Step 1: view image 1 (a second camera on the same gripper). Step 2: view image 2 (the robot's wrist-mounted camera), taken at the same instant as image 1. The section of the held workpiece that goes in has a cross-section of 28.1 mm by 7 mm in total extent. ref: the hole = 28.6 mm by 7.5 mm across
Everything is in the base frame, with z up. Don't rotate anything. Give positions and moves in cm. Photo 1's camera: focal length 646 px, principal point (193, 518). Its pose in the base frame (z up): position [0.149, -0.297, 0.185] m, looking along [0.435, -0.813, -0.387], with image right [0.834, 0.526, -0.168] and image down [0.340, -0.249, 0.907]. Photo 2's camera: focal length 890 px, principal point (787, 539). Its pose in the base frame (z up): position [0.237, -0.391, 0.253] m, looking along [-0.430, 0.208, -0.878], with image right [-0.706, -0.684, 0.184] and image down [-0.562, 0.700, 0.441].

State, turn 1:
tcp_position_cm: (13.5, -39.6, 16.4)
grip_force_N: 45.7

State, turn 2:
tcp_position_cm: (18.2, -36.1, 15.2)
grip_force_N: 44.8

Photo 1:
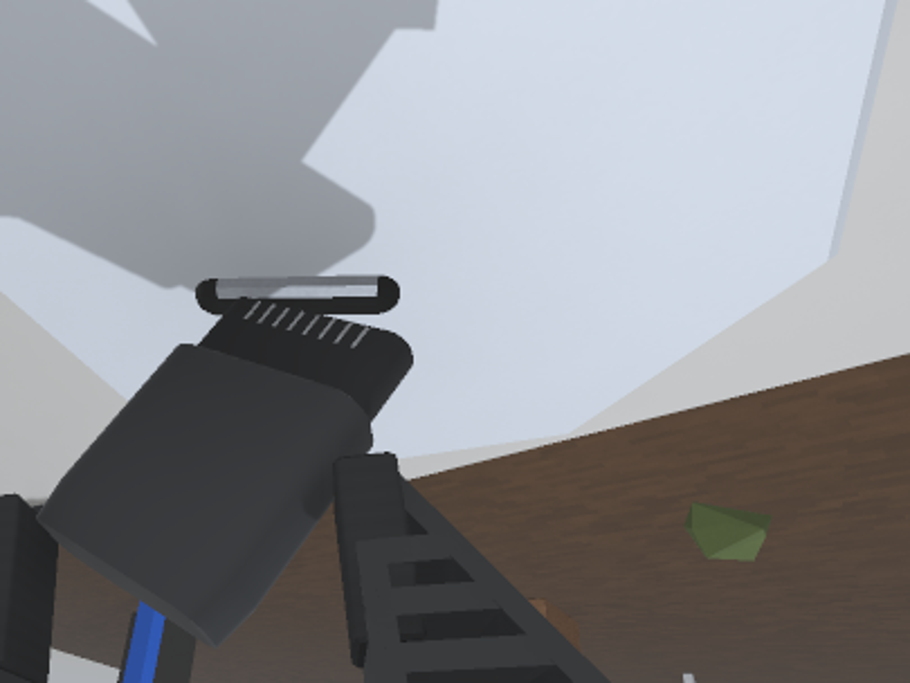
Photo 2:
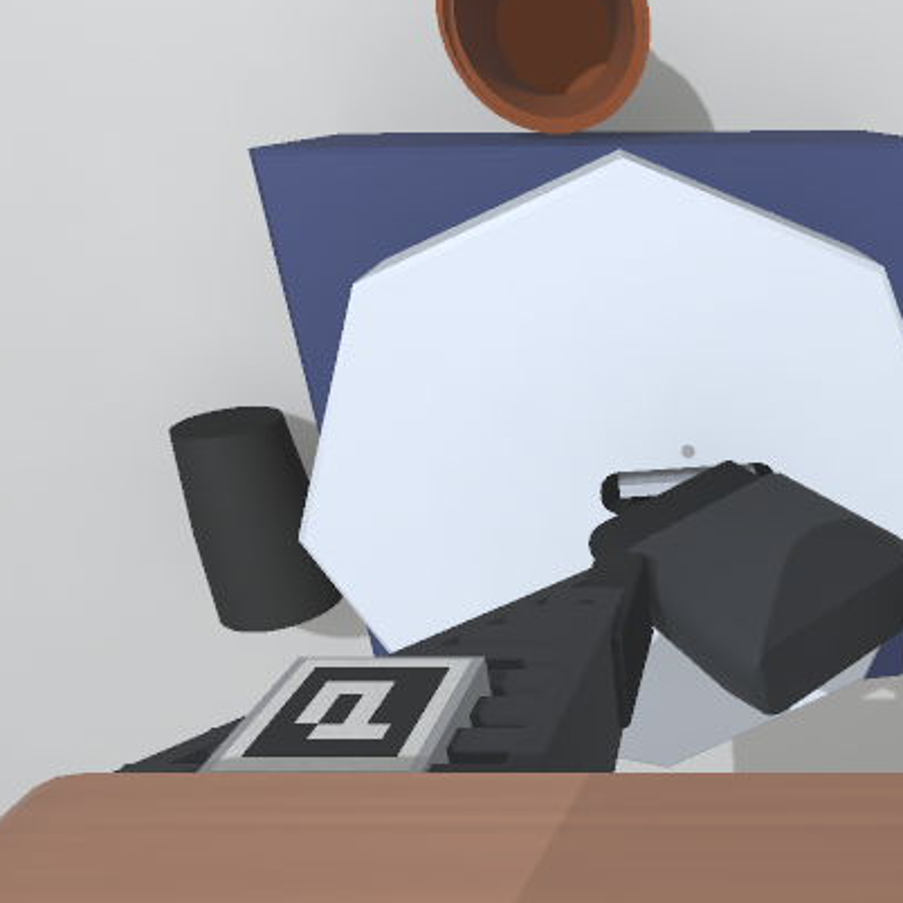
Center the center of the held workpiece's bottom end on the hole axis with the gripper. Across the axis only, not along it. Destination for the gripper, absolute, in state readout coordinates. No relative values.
(17.9, -36.4, 15.2)
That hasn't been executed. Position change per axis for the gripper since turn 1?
(4.7, 3.5, -1.2)
